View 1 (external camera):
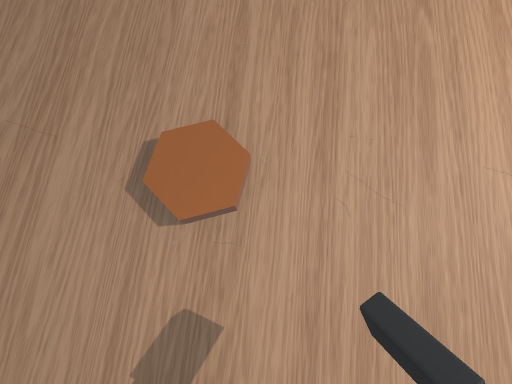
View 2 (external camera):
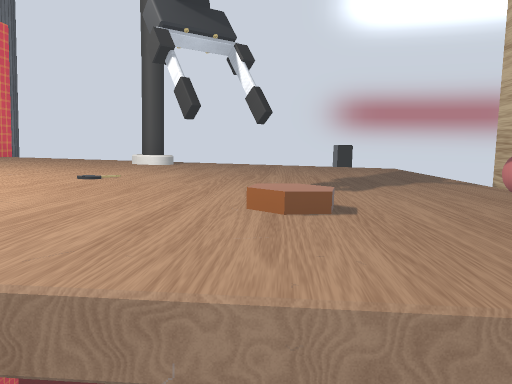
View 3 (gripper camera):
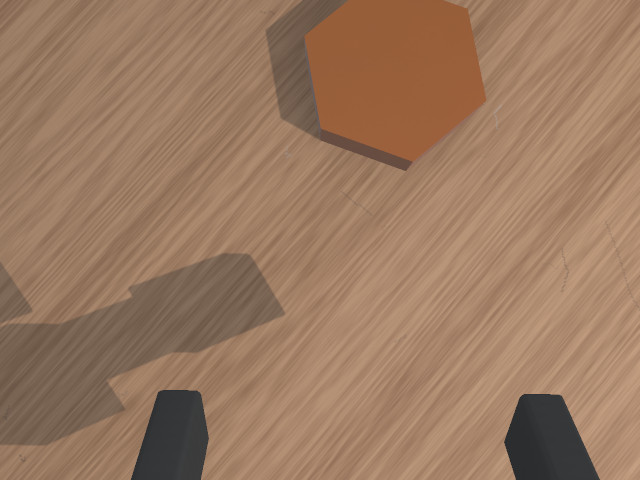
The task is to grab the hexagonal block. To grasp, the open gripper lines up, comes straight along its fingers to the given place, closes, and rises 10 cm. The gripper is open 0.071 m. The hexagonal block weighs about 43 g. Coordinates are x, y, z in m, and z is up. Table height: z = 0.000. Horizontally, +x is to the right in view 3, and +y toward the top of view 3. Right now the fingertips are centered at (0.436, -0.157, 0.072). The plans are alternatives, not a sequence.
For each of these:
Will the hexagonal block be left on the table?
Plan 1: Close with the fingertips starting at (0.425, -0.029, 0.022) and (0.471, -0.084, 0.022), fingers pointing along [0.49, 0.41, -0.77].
Yes.
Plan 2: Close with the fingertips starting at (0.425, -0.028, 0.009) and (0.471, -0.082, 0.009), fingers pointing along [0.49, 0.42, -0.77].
No.
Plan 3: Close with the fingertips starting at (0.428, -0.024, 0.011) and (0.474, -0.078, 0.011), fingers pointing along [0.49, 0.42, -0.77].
No.
